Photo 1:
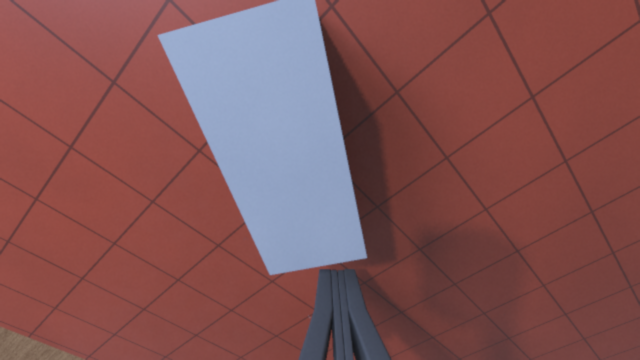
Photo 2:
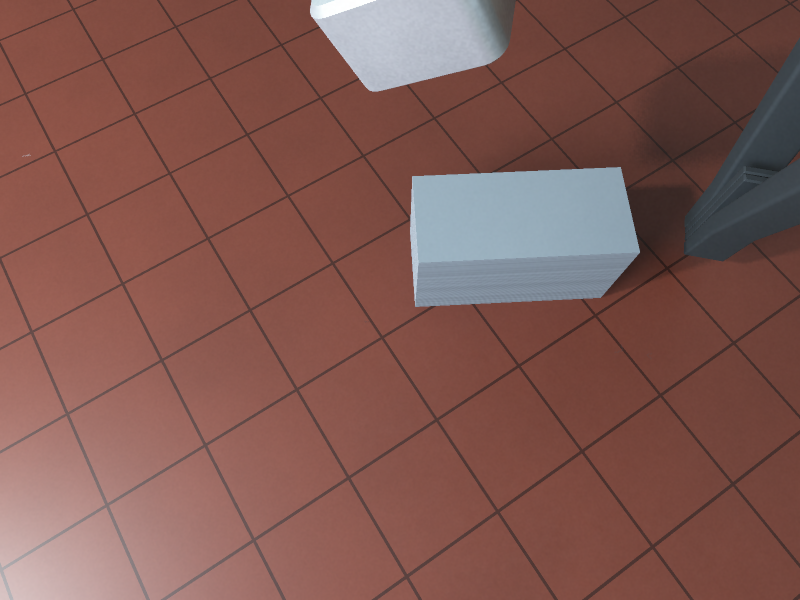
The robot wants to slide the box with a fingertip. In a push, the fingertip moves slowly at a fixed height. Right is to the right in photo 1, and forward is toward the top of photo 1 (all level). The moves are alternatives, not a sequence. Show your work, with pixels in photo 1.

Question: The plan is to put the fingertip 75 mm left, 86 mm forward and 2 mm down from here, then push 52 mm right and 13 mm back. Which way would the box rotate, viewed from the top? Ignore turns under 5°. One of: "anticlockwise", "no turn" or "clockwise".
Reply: Center of mass: [291, 144]
Path: [70, 56] to [268, 105]
Looking along the push, its line passes 7 mm left of the center of mass.
Pushing on the left turns it clockwise.
Answer: clockwise

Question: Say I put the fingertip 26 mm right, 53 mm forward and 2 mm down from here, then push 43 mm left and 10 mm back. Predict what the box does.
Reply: Center of mass: [291, 144]
Path: [419, 165] to [293, 192]
Looking along the push, its line passes 20 mm left of the center of mass.
Pushing on the left turns it clockwise.
Answer: It slides, and turns clockwise by about 45° (seen from above).

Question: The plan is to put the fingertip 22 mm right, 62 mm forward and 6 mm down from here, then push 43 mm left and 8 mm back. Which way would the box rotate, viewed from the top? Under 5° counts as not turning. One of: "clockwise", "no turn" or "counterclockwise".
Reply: Center of mass: [291, 144]
Path: [407, 137] to [280, 159]
Looking along the push, its line passes 9 mm left of the center of mass.
Pushing on the left turns it clockwise.
Answer: clockwise

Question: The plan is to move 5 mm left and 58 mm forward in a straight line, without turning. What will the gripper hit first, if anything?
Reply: Path of the gripper's tip: [336, 280] to [327, 155]
Height above the table: 12 mm to 12 mm
After 25 mm, a finger hits the box at [300, 268].
Answer: The box

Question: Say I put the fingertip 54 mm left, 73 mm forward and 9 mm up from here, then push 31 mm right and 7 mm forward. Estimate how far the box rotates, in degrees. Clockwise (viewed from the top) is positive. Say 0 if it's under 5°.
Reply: Center of mass: [291, 144]
Path: [139, 114] to [257, 84]
Looking along the push, its line passes 18 mm left of the center of mass.
Pushing on the left turns it clockwise.
Answer: 31

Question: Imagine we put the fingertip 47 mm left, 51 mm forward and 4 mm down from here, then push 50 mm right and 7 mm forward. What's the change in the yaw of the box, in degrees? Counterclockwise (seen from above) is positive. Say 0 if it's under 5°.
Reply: Center of mass: [291, 144]
Path: [204, 170] to [351, 150]
Looking along the push, its line passes 8 mm right of the center of mass.
Pushing on the right turns it counterclockwise.
Answer: 57

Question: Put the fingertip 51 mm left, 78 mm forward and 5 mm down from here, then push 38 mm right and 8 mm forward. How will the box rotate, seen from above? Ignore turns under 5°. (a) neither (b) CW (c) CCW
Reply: Center of mass: [291, 144]
Path: [169, 85] to [296, 57]
Looking along the push, its line passes 22 mm left of the center of mass.
Pushing on the left turns it clockwise.
Answer: b
